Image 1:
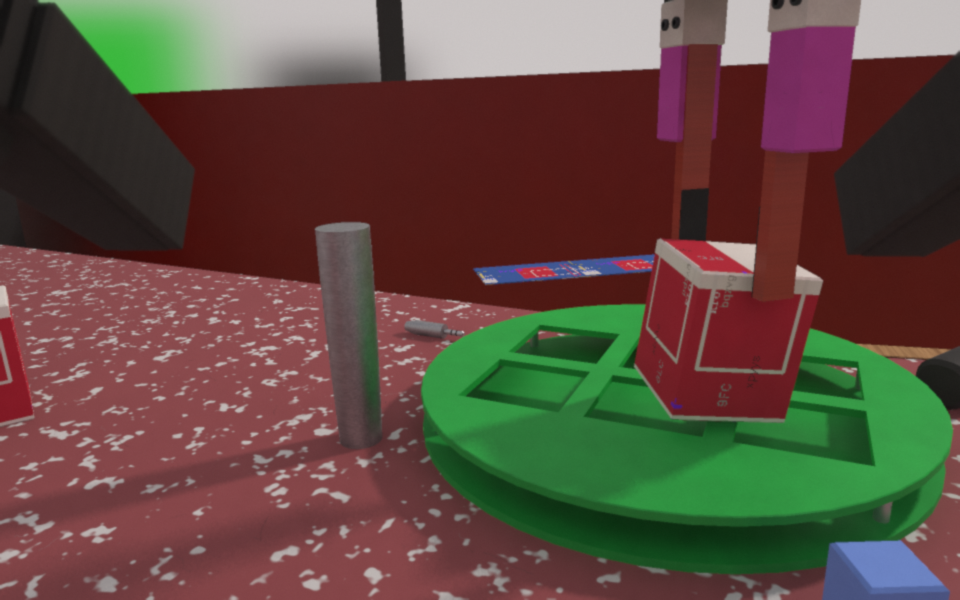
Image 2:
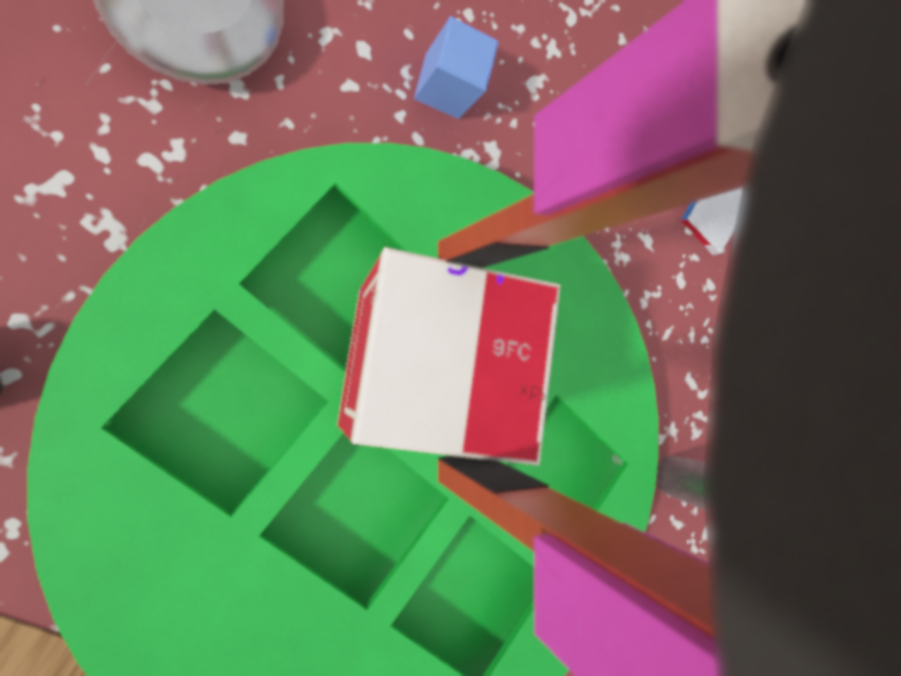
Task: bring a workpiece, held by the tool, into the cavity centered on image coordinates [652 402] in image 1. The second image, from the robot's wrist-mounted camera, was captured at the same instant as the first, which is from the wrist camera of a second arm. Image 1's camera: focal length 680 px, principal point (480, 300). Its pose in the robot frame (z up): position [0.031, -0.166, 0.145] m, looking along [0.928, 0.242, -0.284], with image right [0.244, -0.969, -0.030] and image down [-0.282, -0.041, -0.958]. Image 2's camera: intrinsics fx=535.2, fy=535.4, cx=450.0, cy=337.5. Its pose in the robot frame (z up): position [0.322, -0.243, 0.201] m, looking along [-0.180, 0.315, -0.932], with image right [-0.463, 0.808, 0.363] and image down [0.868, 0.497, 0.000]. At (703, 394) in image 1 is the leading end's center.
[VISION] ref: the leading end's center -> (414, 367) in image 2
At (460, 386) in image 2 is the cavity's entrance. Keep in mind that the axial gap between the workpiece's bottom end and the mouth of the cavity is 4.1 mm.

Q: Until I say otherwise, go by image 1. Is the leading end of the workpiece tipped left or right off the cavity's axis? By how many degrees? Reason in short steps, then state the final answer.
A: Leading end at (703, 394)
50 mm back along its center line: (729, 280)
If it were straight, that would be at (711, 277)
The difference has a component of 17.7 px right
At about 2.71 px/mm, that's 17.7 / 2.71 = 6.5 mm
Its tail end leans asin(6.5 / 50) = 7° that way, so its leading end points left
So: Left, 7°
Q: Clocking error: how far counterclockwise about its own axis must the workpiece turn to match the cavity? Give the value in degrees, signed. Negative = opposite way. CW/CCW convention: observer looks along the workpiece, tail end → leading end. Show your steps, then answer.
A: Across its leading end, its midline runs from (653, 392) to (753, 396)
Matched to the cavity, that would run from (651, 380) to (759, 409)
So it's rolled about 31° counterclockwise
So: -31
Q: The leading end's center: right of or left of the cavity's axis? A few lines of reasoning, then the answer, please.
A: Leading end at (703, 394), cavity at (652, 402)
Gap along the axis ≈ 4.1 mm
Pushed straight in, it lands at (703, 403)
Its miss has a component of 50.4 px right
Scale that way ≈ 2.51 px/mm
Offset = 50.4 / 2.51 = 20.1 mm
So: Right
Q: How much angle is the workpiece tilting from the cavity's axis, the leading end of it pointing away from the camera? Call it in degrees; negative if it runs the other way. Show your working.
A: If it were straight, the workpiece would be seen about 66° from end-on
It's seen about 66° from end-on
Its tail end leans 66 - 66 = 0°
So: 0
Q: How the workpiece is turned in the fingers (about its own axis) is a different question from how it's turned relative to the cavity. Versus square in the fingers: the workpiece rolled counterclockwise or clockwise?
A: Clockwise
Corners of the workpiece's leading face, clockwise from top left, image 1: (636, 369), (730, 373), (780, 423), (672, 419)
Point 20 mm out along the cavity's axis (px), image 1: (654, 358)
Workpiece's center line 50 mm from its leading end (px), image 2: (453, 360)
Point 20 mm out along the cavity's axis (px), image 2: (483, 391)
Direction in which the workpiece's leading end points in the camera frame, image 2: [-0.27, 0.09, 0.96]
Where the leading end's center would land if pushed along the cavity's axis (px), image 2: (410, 366)
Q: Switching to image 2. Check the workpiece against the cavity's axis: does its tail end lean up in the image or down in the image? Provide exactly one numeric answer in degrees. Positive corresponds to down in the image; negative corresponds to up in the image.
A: -4
